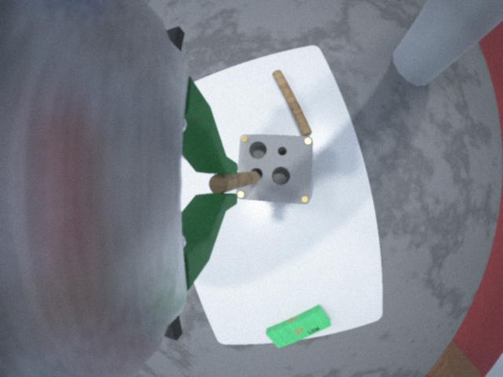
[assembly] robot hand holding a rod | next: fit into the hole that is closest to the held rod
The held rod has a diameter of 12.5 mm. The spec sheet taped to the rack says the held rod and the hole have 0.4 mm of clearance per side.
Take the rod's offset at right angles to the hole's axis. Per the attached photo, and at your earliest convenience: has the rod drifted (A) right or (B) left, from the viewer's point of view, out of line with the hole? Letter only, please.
B
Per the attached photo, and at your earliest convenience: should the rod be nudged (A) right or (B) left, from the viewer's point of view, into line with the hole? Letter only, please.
A
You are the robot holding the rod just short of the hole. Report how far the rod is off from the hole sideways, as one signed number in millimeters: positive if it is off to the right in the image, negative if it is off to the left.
-2.7 mm
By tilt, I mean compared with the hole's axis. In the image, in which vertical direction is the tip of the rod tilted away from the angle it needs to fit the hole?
Up
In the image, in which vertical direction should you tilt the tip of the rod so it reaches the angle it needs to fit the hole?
Down
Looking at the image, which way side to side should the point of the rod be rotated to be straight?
Left
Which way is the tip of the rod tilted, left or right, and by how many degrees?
Right, 4 degrees
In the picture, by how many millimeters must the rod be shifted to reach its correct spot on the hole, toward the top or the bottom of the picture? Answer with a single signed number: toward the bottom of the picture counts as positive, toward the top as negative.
-3.2 mm
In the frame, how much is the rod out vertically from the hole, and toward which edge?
3.2 mm, toward the bottom edge
